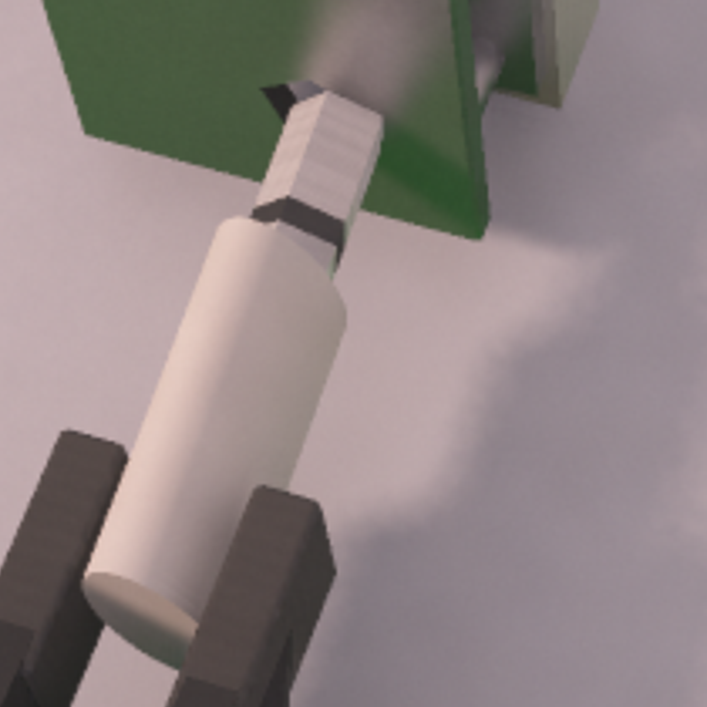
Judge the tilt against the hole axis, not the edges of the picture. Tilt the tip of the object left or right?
Right
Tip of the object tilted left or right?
Left
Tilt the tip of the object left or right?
Right
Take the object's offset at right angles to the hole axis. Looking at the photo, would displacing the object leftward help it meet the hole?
Yes
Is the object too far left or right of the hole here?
right
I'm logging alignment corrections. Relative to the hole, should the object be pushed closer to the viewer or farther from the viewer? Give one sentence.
It should be pushed farther from the viewer.
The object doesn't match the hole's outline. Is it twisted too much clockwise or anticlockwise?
anticlockwise
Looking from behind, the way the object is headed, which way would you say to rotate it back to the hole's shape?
Clockwise.
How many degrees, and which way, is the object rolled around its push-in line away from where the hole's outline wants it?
11° counterclockwise.
